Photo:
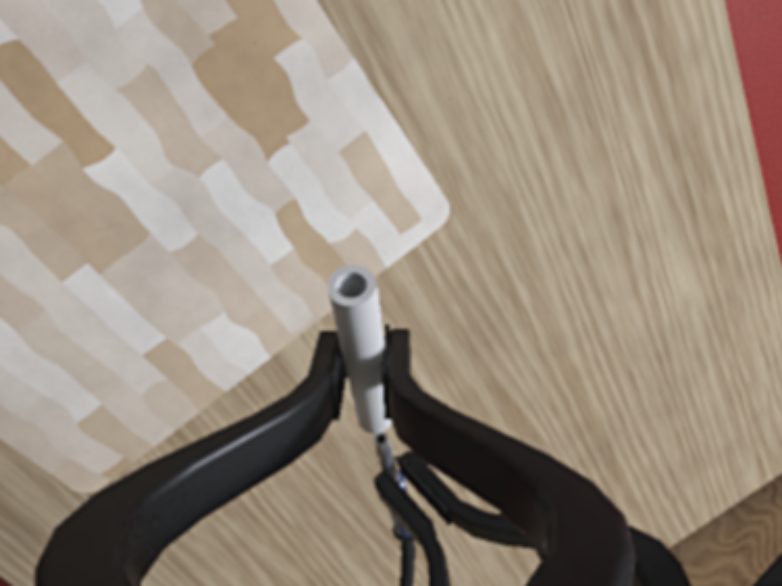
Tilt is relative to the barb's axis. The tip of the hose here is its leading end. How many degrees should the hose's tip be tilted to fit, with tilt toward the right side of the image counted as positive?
2°

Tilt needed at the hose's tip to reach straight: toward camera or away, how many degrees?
Toward, 2°

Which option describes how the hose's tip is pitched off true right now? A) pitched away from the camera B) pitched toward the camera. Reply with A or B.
A

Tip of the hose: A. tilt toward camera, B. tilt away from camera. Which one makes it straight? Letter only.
A

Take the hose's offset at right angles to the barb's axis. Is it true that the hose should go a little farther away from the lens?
No
